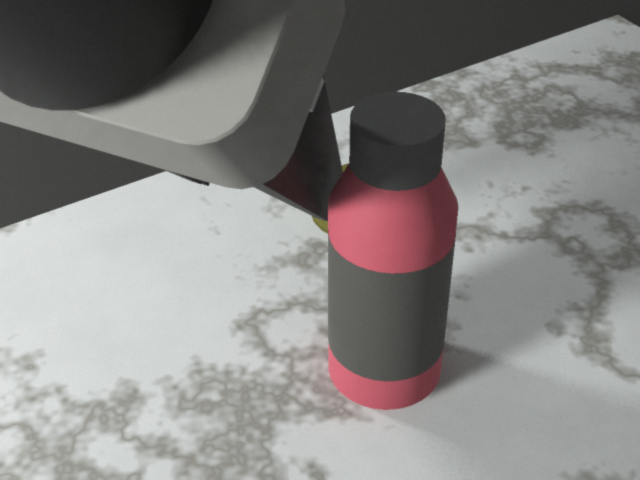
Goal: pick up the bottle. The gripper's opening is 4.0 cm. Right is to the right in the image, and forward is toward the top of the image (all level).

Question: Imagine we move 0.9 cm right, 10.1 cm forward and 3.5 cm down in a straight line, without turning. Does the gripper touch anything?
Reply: No.
